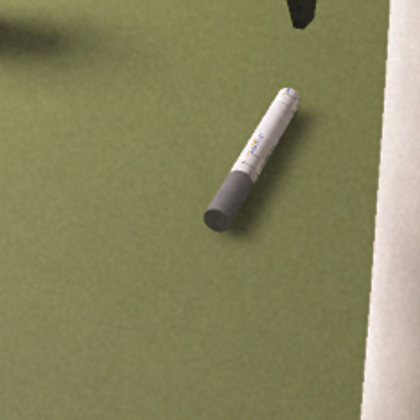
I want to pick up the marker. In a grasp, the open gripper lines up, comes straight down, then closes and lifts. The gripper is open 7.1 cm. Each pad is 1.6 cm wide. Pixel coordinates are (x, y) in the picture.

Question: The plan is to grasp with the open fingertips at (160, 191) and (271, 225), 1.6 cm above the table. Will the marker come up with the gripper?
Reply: No.
